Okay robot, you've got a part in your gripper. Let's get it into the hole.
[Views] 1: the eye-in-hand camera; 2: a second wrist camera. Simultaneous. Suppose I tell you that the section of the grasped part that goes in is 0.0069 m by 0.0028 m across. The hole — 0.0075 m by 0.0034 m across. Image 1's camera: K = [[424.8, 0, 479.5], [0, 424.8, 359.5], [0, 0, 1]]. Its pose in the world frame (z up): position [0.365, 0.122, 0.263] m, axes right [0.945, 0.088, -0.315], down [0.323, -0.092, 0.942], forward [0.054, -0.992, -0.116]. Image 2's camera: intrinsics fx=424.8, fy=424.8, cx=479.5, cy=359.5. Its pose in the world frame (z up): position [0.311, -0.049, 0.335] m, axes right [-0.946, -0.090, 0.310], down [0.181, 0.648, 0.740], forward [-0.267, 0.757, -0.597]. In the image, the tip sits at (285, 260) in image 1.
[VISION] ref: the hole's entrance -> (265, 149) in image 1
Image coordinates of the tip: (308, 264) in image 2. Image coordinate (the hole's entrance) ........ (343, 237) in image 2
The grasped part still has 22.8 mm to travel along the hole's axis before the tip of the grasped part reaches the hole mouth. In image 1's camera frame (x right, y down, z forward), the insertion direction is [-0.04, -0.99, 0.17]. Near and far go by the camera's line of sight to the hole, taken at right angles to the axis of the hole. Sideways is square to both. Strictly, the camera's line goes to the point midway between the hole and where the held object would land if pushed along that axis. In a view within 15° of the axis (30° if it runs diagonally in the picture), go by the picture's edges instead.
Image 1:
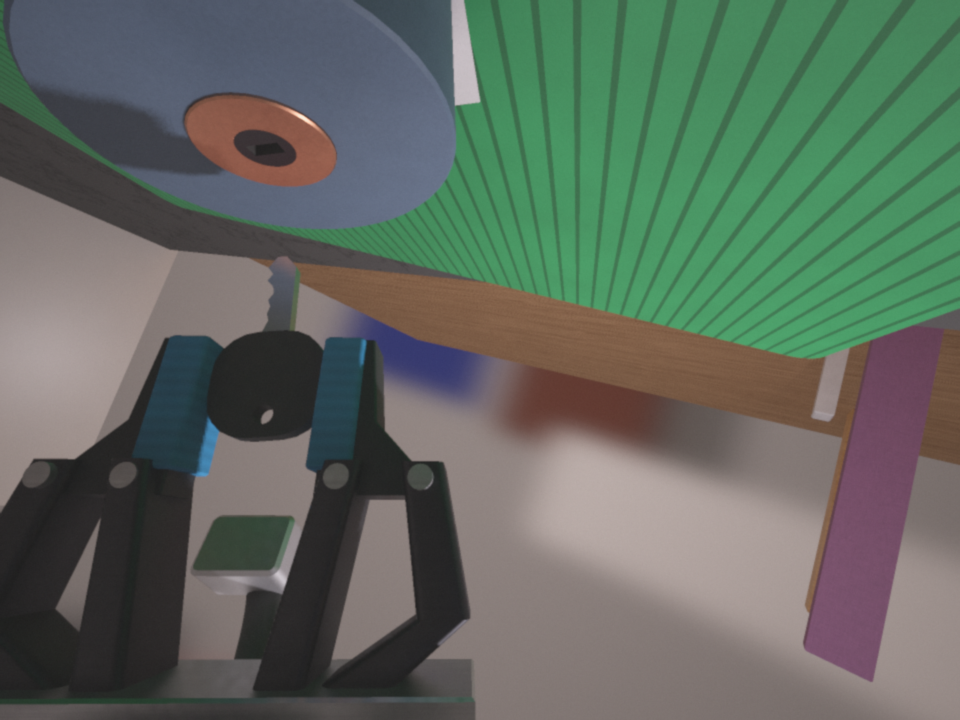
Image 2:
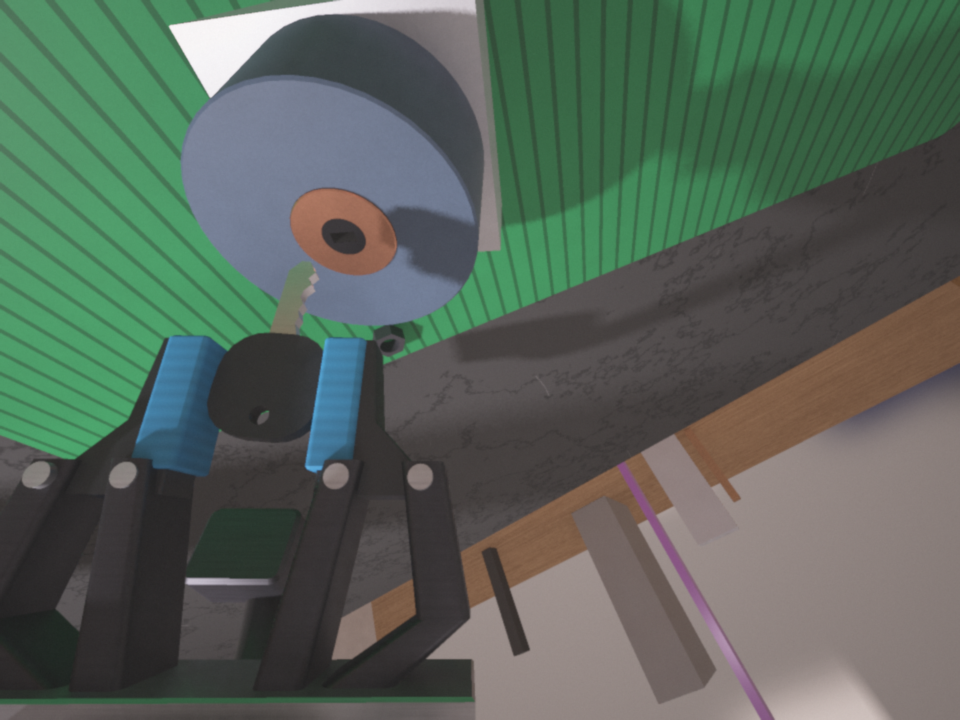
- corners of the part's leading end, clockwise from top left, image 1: (278, 256), (287, 256), (291, 263), (283, 263)
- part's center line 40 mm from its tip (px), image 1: (266, 422)
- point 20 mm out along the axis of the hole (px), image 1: (262, 231)
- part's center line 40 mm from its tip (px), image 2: (261, 423)
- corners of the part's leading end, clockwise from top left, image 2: (302, 261), (310, 261), (314, 268), (306, 267)
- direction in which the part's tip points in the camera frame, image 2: [0.08, -0.91, 0.40]
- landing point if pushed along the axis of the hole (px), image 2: (331, 209)
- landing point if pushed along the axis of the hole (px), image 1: (288, 173)
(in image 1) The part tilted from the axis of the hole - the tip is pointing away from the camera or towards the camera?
away
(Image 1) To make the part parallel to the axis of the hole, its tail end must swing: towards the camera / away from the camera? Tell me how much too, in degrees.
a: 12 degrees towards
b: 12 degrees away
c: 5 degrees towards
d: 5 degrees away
b
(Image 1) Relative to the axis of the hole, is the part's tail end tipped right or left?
left
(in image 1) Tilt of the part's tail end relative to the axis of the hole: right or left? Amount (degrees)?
left, 4 degrees
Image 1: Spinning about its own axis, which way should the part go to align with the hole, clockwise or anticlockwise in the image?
It should go anticlockwise.
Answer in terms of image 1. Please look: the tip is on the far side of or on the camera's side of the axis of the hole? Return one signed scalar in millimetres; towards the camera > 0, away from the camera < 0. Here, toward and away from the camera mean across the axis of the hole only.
-7.9
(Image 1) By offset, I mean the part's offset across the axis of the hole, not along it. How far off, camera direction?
7.9 mm too far from the camera.
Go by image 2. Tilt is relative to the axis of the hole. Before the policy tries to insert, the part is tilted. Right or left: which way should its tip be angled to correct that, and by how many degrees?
Right, 5 degrees
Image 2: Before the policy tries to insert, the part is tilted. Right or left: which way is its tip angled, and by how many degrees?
Left, 5 degrees
